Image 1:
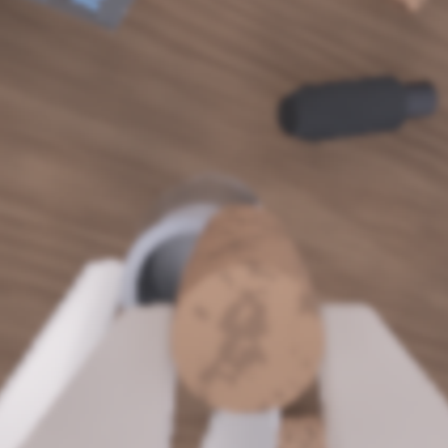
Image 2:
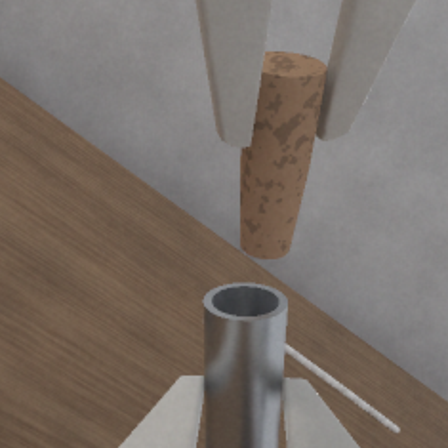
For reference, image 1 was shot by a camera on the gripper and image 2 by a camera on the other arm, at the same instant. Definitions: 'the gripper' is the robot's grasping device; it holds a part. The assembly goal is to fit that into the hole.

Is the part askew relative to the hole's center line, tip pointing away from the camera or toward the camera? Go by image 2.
Away
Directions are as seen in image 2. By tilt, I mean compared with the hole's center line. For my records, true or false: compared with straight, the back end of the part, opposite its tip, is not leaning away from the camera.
True
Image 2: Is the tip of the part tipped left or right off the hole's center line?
Left
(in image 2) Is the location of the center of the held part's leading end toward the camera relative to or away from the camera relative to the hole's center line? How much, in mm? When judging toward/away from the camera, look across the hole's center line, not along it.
Away, 7.7 mm
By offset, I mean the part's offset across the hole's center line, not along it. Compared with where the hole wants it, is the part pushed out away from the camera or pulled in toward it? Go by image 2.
Pushed out
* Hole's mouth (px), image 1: [192, 289]
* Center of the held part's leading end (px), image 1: [243, 248]
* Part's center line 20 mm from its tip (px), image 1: [245, 292]
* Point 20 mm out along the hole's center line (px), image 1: [187, 306]
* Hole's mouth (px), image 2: [245, 300]
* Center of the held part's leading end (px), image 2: [265, 246]
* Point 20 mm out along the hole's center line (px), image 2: [247, 210]
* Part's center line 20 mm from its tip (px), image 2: [275, 158]
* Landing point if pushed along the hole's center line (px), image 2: [263, 286]
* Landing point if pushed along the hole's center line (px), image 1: [242, 243]
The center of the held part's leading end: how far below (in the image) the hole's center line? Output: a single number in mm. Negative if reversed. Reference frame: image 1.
-5.8
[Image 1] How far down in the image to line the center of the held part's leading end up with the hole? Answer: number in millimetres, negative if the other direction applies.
5.8
